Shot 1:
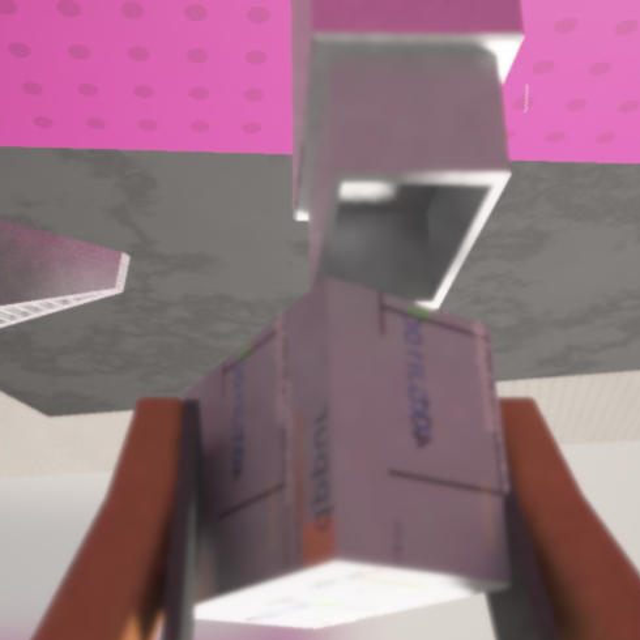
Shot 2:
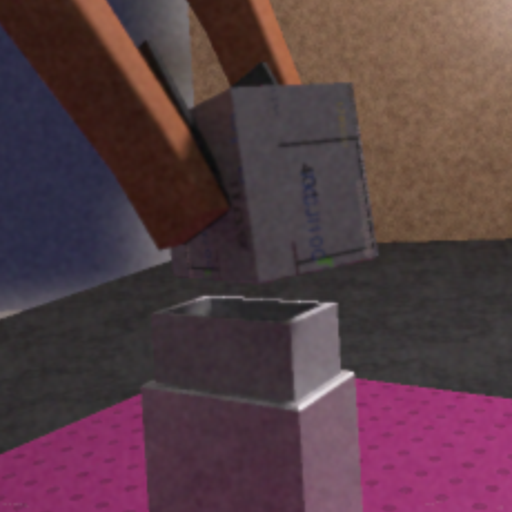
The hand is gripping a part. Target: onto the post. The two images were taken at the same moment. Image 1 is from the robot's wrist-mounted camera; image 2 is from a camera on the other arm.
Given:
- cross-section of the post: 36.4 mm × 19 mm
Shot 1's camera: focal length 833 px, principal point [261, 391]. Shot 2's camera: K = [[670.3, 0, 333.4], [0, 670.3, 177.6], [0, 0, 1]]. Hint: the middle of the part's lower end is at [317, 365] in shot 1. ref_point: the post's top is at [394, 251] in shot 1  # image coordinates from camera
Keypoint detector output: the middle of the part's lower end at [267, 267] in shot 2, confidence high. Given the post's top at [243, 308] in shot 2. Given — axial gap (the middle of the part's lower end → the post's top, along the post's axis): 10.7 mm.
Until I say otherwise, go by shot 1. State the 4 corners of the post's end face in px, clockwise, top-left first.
[334, 171], [511, 173], [437, 308], [310, 307]
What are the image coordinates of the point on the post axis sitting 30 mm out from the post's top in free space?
[406, 483]
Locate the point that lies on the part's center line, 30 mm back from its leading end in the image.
[322, 583]
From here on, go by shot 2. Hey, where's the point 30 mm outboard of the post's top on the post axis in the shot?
[235, 171]
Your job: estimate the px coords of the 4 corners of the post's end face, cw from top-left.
[150, 313], [206, 295], [336, 303], [290, 324]
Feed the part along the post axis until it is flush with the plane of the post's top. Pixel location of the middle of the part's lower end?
[271, 321]
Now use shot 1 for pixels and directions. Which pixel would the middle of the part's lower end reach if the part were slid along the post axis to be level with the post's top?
[316, 293]
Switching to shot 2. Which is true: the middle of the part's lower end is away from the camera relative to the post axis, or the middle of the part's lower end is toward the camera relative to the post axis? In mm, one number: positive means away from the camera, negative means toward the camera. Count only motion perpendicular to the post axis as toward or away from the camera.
-15.1
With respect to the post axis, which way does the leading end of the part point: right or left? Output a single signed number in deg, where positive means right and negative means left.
5
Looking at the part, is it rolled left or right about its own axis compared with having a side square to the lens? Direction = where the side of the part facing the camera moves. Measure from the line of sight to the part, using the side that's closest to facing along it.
right
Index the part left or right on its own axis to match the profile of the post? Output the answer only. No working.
right
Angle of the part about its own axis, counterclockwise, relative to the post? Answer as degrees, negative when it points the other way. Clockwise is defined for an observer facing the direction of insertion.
-28
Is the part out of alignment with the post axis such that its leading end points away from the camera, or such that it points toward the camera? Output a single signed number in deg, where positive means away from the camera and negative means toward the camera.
-3
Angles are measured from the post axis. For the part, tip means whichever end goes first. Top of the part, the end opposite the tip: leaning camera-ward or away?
Away
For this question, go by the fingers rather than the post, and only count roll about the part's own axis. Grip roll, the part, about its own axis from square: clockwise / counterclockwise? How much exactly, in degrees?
clockwise, 29°
